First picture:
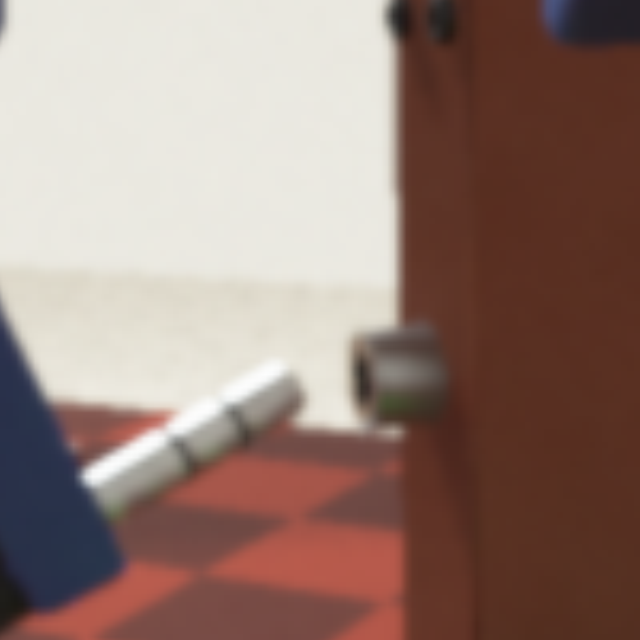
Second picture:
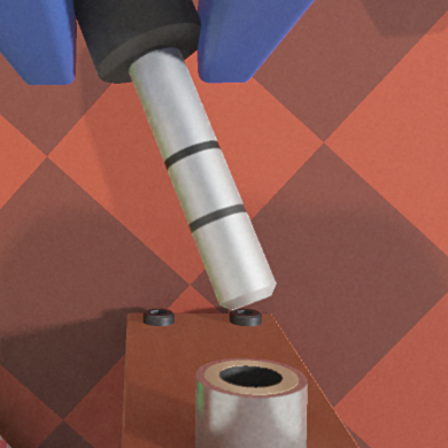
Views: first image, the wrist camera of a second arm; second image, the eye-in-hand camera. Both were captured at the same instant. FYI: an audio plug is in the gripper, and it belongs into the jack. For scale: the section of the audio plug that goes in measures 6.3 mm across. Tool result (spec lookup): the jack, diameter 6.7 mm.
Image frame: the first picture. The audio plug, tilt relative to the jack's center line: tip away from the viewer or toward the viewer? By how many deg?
away, 16 degrees

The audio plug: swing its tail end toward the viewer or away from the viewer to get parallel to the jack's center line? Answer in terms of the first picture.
away

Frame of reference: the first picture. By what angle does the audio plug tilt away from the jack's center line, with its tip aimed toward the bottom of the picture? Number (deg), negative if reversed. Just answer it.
-23

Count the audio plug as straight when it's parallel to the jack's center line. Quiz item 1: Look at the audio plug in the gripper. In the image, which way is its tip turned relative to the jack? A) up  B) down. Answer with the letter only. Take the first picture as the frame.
A

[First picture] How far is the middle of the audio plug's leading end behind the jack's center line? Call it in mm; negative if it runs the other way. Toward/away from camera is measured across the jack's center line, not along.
0
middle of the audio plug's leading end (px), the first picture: (293, 386)
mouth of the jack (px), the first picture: (361, 380)
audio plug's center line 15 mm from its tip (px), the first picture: (188, 448)
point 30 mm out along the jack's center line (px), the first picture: (100, 402)
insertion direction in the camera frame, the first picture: [0.98, -0.07, 0.19]
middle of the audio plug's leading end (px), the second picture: (251, 302)
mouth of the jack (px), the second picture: (250, 376)
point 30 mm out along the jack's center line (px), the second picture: (253, 92)
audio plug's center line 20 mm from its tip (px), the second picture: (182, 132)
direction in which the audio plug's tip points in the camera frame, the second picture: [0.33, 0.91, -0.24]
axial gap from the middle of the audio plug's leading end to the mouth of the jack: 8 mm
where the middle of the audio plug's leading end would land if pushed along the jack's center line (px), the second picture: (250, 376)
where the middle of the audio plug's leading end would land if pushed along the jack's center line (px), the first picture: (361, 380)
